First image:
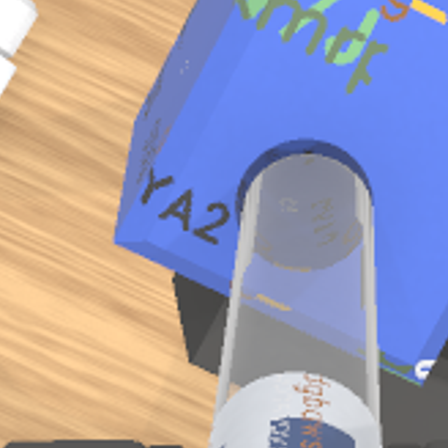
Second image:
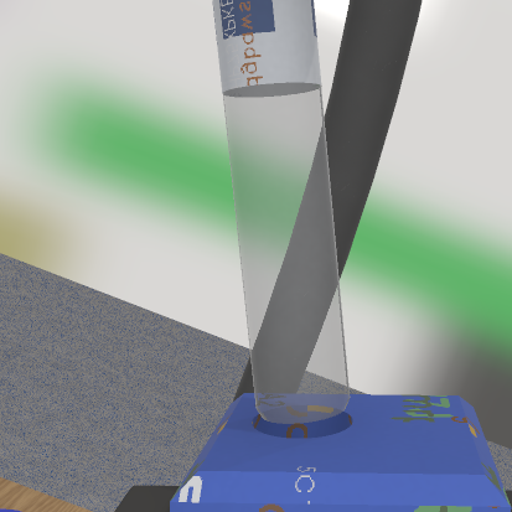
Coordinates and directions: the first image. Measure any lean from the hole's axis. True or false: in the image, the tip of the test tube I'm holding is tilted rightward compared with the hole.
True
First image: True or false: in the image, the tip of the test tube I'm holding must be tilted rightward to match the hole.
False
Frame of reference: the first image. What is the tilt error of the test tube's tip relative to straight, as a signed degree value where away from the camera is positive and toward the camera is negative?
-4°
